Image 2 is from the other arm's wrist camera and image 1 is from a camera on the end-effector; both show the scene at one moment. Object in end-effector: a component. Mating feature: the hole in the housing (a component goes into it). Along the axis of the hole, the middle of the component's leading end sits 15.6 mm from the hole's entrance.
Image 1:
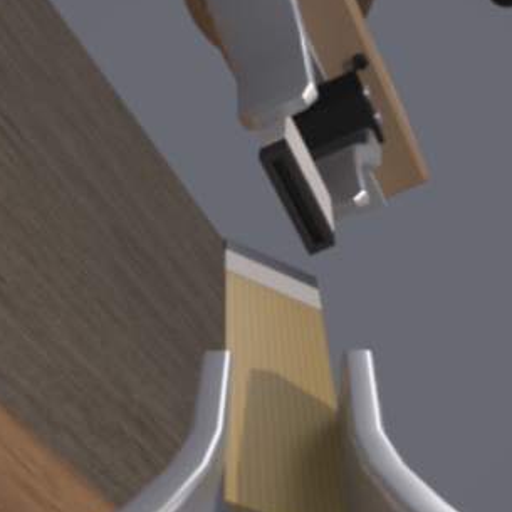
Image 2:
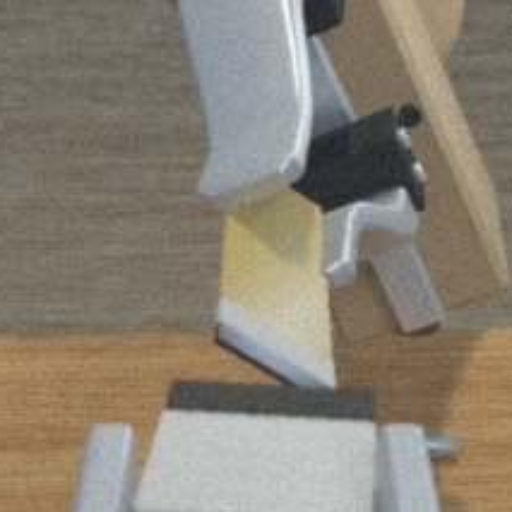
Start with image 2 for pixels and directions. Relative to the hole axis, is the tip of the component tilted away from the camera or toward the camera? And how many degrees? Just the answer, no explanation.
Away, 1 degree
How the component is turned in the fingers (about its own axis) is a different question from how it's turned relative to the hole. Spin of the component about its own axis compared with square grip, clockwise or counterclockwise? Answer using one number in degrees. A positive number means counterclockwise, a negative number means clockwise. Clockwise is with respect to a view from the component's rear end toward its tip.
-30
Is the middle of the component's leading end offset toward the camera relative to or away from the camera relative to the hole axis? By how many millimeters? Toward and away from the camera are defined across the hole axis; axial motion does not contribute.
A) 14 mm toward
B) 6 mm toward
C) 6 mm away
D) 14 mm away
C
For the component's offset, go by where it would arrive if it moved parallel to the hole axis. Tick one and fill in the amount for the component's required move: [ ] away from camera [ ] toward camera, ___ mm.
Toward camera, 6 mm
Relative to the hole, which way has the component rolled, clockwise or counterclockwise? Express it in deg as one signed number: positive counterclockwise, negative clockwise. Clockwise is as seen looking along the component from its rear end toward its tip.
35
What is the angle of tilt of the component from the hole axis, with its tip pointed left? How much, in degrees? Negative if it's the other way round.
-5
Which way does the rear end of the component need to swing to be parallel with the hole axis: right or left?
Right
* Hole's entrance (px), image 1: (298,203)
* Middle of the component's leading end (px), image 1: (270,259)
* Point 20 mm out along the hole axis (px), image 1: (299,253)
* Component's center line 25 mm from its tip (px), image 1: (278,349)
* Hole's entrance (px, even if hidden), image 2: (273,405)
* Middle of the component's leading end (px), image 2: (276,375)
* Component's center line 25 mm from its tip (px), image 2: (276,277)
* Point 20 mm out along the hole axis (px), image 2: (288,316)
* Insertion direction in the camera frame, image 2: [-0.10, 0.47, -0.88]
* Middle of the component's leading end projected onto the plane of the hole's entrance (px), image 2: (264,449)
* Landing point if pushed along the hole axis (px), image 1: (271,220)
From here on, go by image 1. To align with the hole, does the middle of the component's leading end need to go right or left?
Right
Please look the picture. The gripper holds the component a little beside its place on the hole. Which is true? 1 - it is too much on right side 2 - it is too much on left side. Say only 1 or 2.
2
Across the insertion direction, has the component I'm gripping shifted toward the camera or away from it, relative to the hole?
It has shifted away from the camera.
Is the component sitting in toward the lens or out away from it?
out
